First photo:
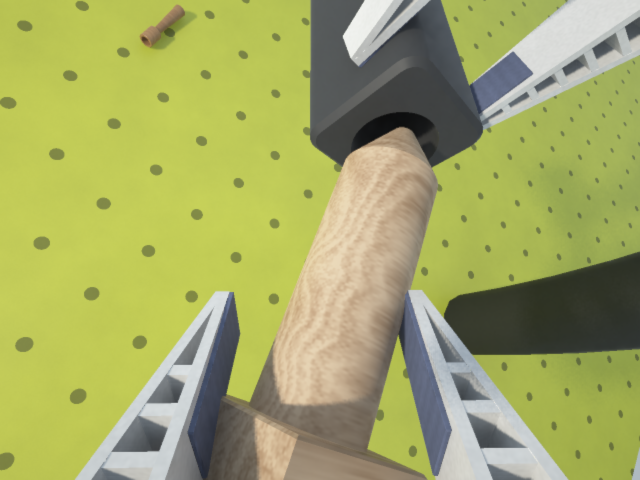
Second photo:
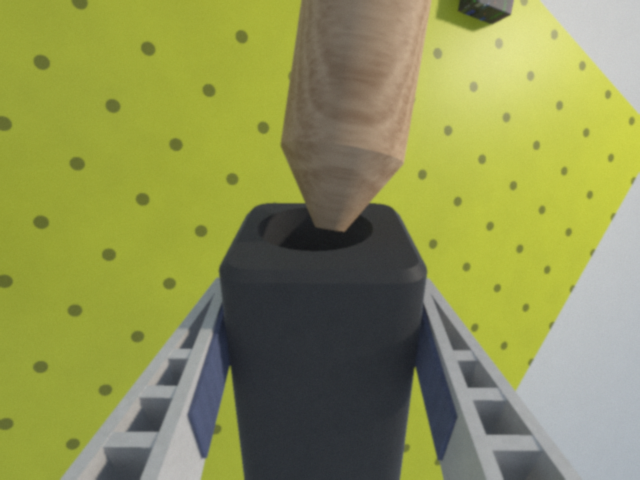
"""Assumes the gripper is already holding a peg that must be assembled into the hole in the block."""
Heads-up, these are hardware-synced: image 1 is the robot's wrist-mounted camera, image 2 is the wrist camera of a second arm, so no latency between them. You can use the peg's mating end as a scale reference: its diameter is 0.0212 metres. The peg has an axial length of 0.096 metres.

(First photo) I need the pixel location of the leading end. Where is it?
(403, 135)

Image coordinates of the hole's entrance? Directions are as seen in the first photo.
(394, 146)

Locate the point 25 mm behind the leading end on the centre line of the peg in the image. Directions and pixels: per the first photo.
(373, 226)

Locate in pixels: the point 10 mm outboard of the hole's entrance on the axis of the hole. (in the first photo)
(399, 177)

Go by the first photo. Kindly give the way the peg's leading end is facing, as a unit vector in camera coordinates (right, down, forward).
[0.34, -0.86, 0.38]

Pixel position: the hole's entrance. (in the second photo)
(315, 226)

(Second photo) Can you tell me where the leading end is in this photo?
(330, 228)

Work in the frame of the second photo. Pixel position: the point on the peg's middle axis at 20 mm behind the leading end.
(348, 112)

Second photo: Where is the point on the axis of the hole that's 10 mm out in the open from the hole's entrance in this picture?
(315, 173)

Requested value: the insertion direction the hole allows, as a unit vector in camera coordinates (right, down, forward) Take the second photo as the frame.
[0.00, 0.91, 0.41]

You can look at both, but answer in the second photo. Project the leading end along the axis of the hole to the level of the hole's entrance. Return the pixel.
(329, 235)

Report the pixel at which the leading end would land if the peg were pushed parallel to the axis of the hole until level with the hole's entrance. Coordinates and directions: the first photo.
(403, 131)

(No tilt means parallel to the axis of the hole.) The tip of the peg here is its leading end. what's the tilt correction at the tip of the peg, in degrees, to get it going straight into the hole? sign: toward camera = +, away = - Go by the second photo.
-20°

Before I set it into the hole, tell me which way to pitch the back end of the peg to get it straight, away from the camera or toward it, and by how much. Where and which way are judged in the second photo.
Toward the camera by 20°

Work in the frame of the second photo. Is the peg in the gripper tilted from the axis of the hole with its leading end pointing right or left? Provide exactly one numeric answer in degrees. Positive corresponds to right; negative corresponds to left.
-9

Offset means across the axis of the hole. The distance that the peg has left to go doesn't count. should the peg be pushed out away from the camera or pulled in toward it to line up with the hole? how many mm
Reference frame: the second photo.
pushed out away from the camera, 4 mm

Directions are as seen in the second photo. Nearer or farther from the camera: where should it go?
farther

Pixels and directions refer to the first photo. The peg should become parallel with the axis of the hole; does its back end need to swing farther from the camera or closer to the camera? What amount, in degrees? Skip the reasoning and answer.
2° closer

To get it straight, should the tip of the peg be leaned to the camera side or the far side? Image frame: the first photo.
Lean it 2° to the far side.

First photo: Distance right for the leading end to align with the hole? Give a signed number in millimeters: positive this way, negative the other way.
-3

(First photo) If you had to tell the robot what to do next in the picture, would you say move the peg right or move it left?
I'd say move it left.
